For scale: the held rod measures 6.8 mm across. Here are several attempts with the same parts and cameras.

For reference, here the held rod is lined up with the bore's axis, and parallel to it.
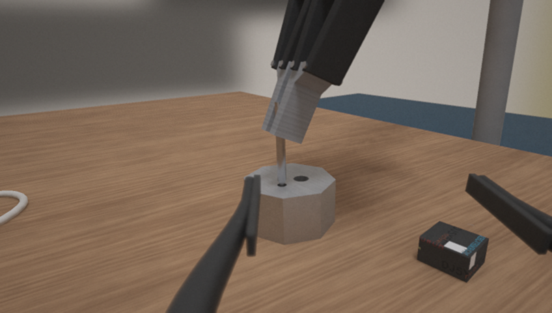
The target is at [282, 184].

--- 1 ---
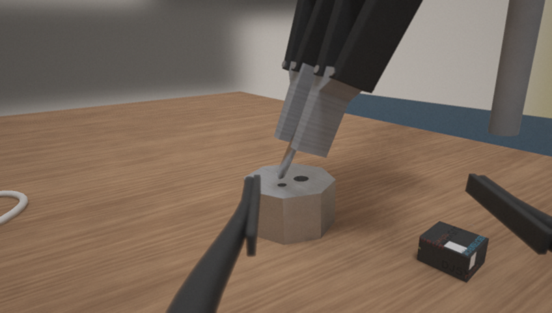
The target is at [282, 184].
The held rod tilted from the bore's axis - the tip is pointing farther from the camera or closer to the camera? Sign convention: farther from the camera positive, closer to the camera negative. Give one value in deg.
30
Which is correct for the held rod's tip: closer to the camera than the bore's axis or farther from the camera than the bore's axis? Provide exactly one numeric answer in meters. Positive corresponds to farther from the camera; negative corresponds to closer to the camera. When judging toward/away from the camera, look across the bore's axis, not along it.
0.0004

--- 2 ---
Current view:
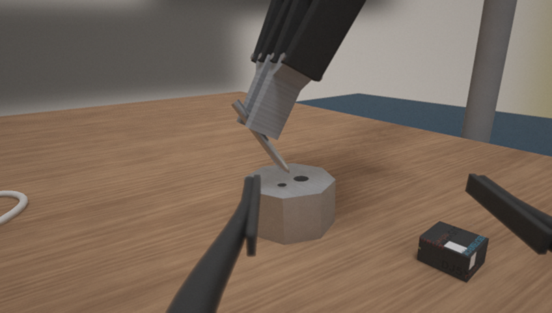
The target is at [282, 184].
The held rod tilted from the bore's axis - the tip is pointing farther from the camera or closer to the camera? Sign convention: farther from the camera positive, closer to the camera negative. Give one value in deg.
-4
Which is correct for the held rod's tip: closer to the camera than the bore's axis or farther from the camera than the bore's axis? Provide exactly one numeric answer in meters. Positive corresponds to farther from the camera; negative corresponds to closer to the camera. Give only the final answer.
-0.0088

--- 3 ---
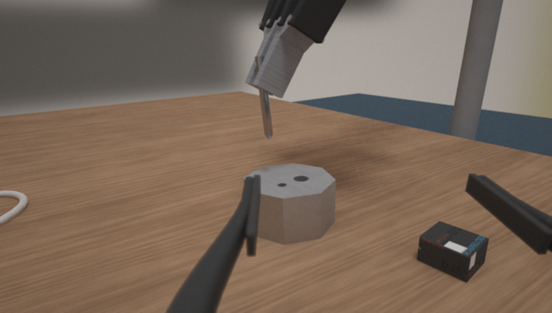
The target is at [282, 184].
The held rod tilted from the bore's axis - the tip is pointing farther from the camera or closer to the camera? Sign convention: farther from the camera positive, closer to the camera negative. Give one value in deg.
-5
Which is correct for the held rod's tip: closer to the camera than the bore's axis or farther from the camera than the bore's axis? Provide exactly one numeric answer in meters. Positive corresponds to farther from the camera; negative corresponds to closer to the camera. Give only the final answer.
0.0203

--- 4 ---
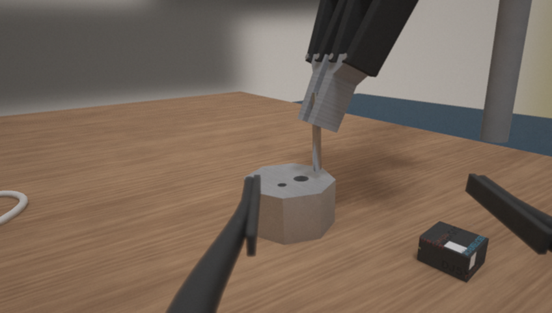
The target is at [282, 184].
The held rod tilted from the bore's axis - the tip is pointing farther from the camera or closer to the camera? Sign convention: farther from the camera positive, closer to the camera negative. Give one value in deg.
-3
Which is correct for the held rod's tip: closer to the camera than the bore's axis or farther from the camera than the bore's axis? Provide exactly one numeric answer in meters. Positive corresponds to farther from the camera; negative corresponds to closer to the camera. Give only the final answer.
0.0136

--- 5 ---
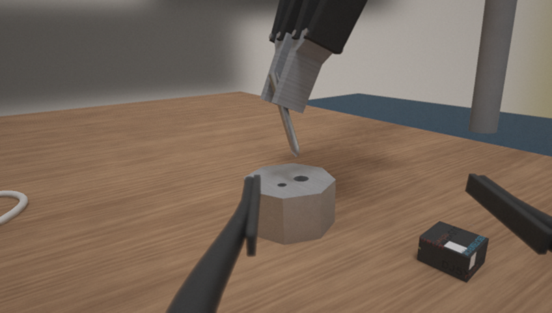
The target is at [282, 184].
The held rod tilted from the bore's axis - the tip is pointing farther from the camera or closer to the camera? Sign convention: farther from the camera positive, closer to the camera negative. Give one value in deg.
-16

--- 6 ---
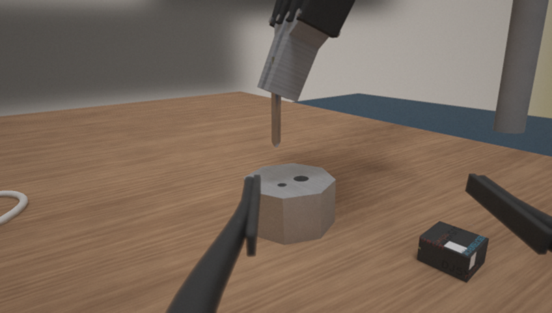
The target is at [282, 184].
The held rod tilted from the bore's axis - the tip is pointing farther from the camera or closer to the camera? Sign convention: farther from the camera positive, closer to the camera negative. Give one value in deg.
-1
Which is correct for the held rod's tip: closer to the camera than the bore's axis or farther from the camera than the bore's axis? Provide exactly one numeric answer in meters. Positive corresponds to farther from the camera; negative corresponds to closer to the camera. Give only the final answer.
0.0001

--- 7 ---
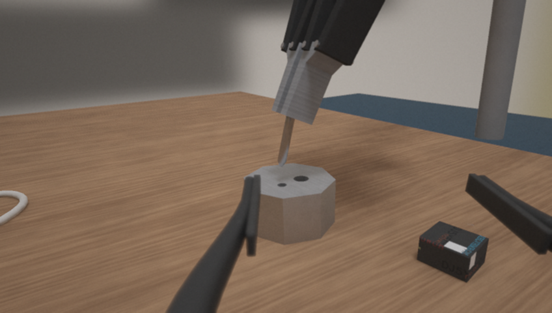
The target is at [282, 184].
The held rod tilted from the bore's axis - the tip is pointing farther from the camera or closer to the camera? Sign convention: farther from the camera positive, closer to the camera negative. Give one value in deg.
-3
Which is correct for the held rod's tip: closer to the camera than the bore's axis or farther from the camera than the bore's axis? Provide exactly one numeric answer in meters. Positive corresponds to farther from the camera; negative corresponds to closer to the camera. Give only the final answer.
0.0049
